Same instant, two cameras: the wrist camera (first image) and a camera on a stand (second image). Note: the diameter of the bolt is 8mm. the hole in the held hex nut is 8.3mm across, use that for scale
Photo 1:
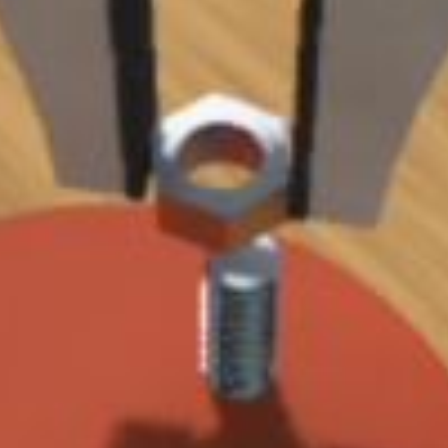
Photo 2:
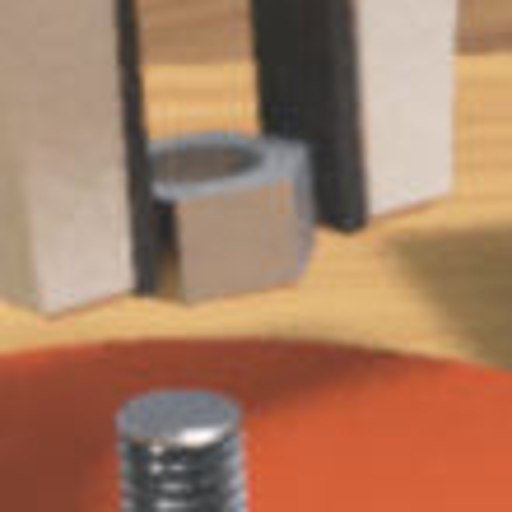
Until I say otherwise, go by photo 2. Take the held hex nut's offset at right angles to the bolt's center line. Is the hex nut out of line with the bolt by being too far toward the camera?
No
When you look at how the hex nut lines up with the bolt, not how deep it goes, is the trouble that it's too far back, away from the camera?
Yes
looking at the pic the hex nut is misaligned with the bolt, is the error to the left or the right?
to the right
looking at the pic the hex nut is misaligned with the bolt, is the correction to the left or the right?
to the left
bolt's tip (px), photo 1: (243, 257)
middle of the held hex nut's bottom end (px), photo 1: (220, 196)
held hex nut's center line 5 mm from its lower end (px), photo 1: (220, 165)
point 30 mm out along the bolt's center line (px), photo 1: (251, 49)
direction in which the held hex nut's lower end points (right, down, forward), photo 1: [0.00, 0.55, 0.84]
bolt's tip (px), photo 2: (178, 412)
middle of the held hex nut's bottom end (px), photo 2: (205, 268)
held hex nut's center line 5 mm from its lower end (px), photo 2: (199, 191)
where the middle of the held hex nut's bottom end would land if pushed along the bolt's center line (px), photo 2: (212, 402)
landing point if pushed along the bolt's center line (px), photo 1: (219, 252)
